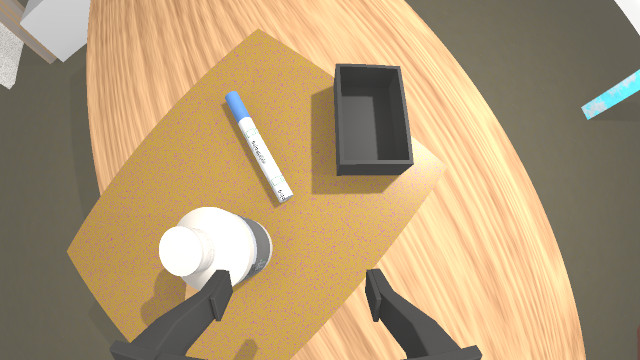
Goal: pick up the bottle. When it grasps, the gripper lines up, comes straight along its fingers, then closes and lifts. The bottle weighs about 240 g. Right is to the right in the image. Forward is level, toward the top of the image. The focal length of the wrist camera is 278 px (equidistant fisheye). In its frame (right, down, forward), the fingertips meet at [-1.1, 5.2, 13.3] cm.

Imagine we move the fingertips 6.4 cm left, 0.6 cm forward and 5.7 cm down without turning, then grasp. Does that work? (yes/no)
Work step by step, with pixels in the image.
Open fingertips: [176, 256] and [261, 260]
Their height above the table: 8.9 cm
Way in: clear.
The fingers overlap it by 3.2 cm from their tips.
Width at the pads: 6.0 cm
Once gripped, the pads press on it head-on.
Weight: about 240 g
Center of mass: [226, 248]
The pads can hold that.
Answer: yes

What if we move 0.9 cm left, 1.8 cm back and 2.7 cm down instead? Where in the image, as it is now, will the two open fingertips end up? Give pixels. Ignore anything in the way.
[231, 303] and [343, 304]

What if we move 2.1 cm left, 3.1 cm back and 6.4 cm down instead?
[230, 306] and [321, 309]

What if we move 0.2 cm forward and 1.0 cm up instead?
[225, 279] and [369, 278]

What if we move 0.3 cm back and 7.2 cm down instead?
[259, 272] and [349, 271]

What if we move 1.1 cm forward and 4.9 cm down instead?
[252, 256] and [353, 254]

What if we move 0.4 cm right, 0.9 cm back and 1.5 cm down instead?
[245, 293] and [367, 292]

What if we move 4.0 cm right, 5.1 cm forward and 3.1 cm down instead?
[310, 194] and [415, 191]

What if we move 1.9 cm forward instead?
[231, 246] and [365, 244]
